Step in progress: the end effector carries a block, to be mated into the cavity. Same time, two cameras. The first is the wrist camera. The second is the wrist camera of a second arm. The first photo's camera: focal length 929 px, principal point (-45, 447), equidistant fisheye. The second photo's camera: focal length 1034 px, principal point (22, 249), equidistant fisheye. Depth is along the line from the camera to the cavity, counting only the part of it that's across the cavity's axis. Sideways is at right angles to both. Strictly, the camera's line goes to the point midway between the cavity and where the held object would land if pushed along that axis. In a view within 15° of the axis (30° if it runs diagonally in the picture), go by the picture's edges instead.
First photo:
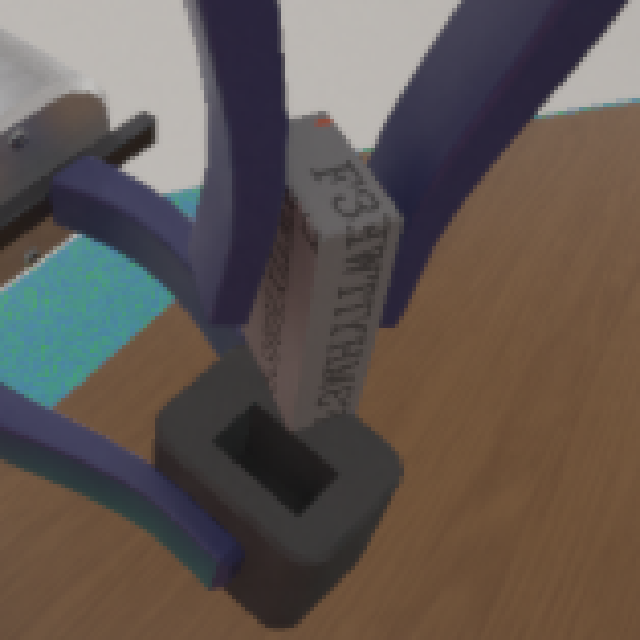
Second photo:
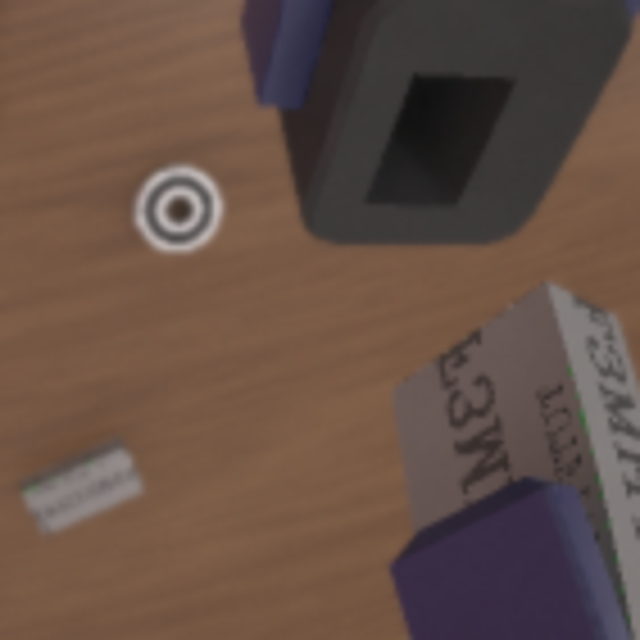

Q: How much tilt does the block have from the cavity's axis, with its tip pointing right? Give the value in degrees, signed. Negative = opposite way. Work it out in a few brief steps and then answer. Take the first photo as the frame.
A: Tip at (297, 369)
30 mm back along its center line: (314, 244)
If it were straight, that would be at (325, 243)
The difference has a component of 10.7 px left
At about 7.13 px/mm, that's 10.7 / 7.13 = 1.5 mm
Its tail end leans asin(1.5 / 30) = 3° that way, so its tip points right
Answer: +3
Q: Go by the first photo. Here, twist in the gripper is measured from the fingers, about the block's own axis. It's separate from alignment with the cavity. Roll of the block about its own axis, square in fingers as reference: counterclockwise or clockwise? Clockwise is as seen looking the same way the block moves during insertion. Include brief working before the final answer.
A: Across its tip, its midline runs from (264, 379) to (329, 359)
Square in the fingers, that would run from (262, 373) to (331, 364)
So it's rolled about 10° counterclockwise
Answer: counterclockwise
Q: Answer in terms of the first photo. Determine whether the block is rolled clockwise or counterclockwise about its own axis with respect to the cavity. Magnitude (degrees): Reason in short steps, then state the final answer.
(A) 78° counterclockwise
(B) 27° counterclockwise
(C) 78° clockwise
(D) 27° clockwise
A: Across its tip, its midline runs from (264, 379) to (329, 359)
Matched to the cavity, that would run from (274, 391) to (319, 347)
So it's rolled about 27° clockwise
Answer: D
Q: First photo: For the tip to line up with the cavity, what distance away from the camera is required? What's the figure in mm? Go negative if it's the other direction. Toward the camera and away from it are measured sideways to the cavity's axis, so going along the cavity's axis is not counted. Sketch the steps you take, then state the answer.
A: The first photo: tip at (297, 369), cavity at (276, 457)
The second photo: tip at (502, 351), cavity at (437, 145)
Let g be the gap along the axis, d the offset away from the first photo's camera, and s the offset to the right in the first photo
s ≈ -0.3 mm
In the first photo it looks 14.8 mm out along the axis: 0.52 g + 0.86 d = 14.8
In the second photo it looks 21.8 mm out along the axis: 0.78 g + 0.02 d + 0.62 s = 21.8
Solving: g = 28.2 mm, d = 0.2 mm
Answer: -0.2
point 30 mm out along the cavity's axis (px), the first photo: (300, 364)
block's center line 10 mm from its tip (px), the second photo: (522, 438)
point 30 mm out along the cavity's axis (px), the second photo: (503, 369)
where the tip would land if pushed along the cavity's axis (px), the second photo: (439, 142)
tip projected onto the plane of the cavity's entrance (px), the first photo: (275, 455)
